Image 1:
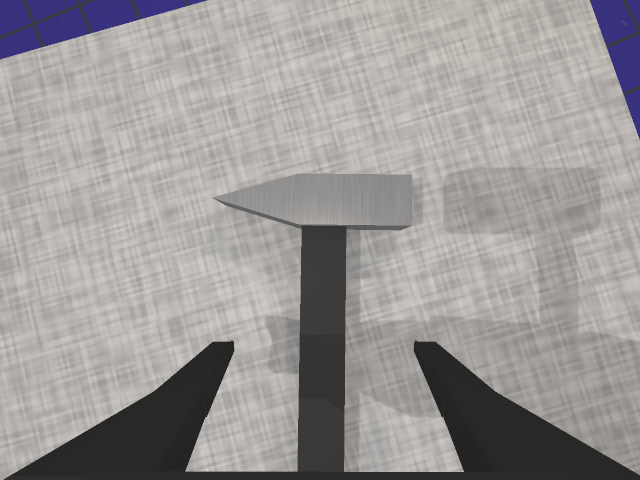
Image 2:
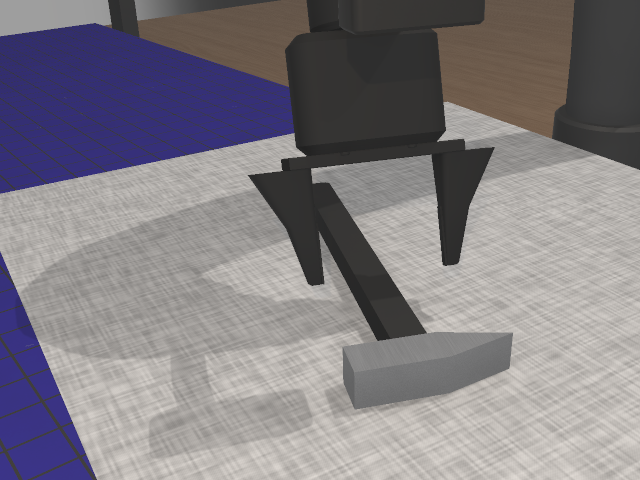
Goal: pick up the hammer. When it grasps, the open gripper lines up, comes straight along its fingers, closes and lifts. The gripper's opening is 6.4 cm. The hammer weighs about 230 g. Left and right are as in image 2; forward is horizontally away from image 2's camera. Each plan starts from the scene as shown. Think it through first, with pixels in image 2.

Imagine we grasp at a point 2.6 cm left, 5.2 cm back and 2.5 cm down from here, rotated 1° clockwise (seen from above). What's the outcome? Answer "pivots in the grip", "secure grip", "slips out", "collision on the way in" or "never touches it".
Open fingertips: (267, 388) and (402, 366)
Their height above the table: 0.4 cm
Way in: a finger hits the hammer at (400, 340).
Answer: collision on the way in

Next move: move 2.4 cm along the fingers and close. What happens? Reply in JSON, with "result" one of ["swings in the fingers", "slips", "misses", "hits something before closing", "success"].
Open fingertips: (329, 330) and (448, 311)
Their height above the table: 0.6 cm
Way in: clear.
The fingers overlap it by 1.0 cm from their tips.
Width at the pads: 1.7 cm
Once gripped, the pads press on it head-on.
Weight: about 230 g
Center of mass: (404, 346)
The pads can hold that.
Answer: {"result": "success"}

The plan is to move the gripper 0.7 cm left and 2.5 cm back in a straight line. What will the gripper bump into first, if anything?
Path of the gripper's tip: (384, 274) to (374, 300)
Height above the table: 2.9 cm to 2.9 cm
Nothing is in the way.
Answer: Nothing
